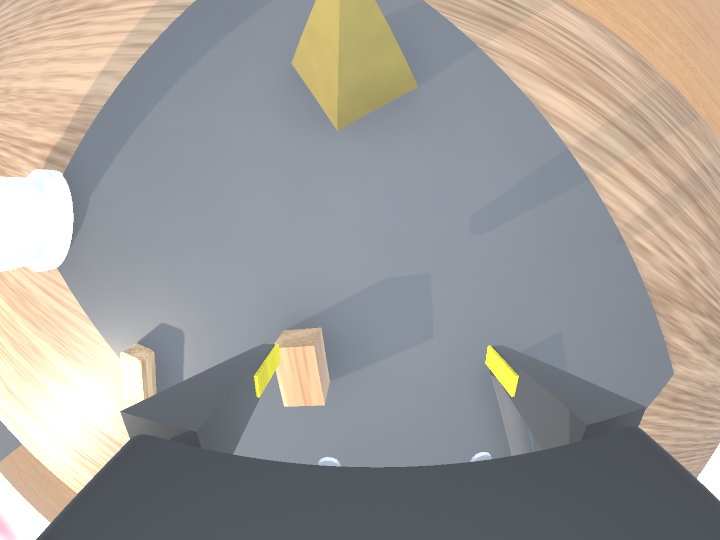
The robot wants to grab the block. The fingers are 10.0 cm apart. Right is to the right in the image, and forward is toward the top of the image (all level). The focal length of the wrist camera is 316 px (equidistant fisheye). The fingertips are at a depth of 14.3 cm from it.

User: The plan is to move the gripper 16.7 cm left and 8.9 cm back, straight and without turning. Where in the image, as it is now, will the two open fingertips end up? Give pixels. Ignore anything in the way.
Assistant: (95, 432) and (197, 466)

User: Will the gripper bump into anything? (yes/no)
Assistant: no
